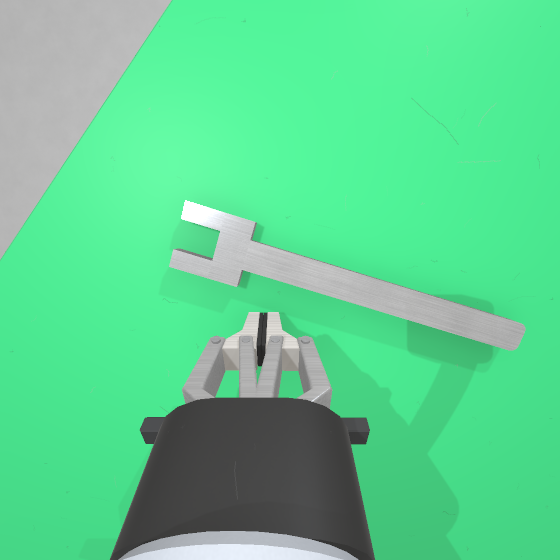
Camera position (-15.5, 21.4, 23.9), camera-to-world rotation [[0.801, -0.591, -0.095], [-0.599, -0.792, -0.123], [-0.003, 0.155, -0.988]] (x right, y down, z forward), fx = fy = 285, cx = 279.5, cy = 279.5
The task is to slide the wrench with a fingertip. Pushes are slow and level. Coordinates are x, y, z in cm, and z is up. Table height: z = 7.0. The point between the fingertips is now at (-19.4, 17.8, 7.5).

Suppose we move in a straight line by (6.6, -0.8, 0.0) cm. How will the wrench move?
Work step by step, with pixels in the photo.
The push goes from (264, 322) to (364, 267).
In the photo, it goes mostly right.
The center of mass is at (336, 281).
The push's line passes through the center of mass.
Pushing right, through the center of mass, slides it with almost no turn.
Answer: It slides along with almost no turn.

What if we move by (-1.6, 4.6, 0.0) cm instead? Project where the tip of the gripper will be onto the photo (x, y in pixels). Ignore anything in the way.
(194, 277)

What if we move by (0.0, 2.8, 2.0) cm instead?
(229, 293)

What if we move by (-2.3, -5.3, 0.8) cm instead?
(286, 418)
